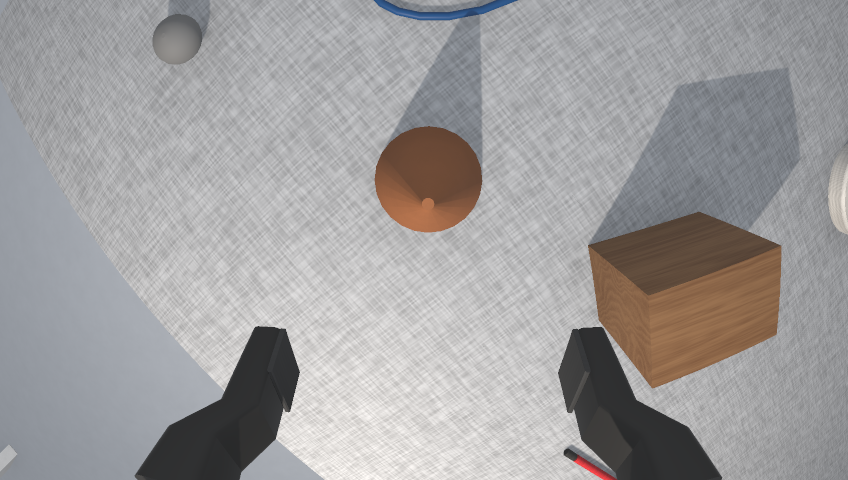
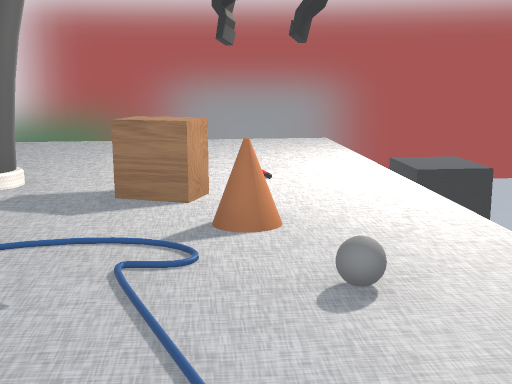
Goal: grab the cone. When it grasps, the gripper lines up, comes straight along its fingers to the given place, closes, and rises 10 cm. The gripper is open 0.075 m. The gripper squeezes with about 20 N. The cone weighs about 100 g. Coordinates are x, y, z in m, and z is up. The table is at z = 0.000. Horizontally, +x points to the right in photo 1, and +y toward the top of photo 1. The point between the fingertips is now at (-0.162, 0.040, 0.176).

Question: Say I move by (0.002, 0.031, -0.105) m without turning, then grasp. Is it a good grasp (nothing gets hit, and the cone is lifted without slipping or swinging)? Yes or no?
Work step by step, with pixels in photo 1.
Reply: Open fingertips: (356, 185) and (511, 185)
Their height above the table: 0.070 m
Way in: clear.
The fingers overlap it by 0.016 m from their tips.
Width at the pads: 0.017 m
Once gripped, the pads press on it about 20° from head-on.
Weight: about 100 g
Center of mass: (428, 185)
The pads can hold that.
Answer: Yes

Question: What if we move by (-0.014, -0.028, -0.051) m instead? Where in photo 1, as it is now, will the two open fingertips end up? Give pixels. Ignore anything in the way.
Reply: (303, 347) and (486, 350)

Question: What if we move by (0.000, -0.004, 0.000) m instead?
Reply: (295, 363) and (562, 364)

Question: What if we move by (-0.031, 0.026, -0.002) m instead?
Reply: (183, 257) and (454, 260)

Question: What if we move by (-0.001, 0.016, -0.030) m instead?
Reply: (309, 261) and (540, 262)
